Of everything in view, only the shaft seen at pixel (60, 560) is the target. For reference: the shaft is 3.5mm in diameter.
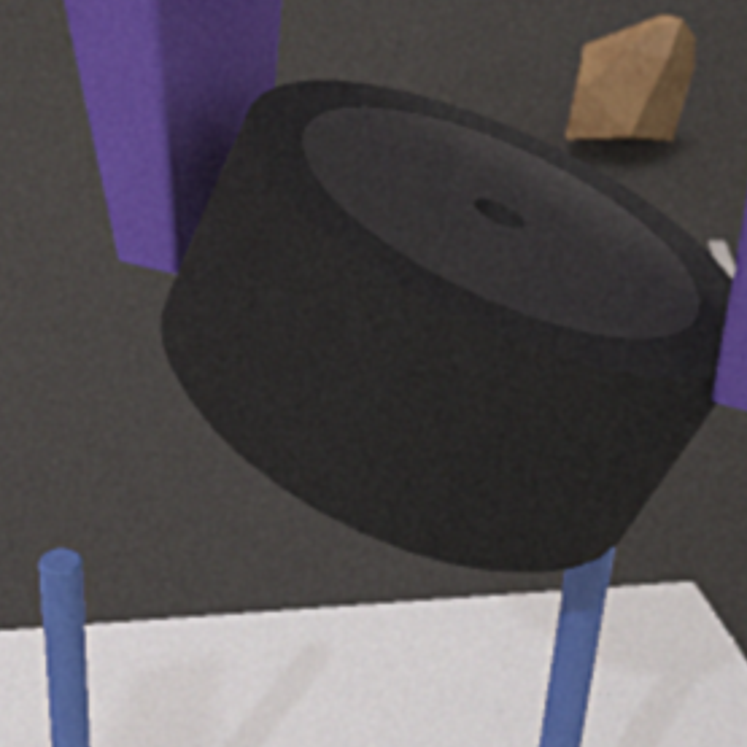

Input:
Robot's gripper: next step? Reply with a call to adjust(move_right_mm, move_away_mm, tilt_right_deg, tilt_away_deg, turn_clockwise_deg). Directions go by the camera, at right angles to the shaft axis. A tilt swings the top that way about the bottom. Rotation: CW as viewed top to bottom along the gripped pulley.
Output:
adjust(-25.8, -9.2, -21, 2, 0)
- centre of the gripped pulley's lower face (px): (390, 407)
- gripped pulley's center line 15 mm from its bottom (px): (479, 248)
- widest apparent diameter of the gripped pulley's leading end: 511 px
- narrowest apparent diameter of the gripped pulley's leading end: 233 px
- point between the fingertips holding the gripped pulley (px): (459, 299)
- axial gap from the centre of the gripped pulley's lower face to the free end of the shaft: 9.0 mm
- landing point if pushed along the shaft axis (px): (383, 501)
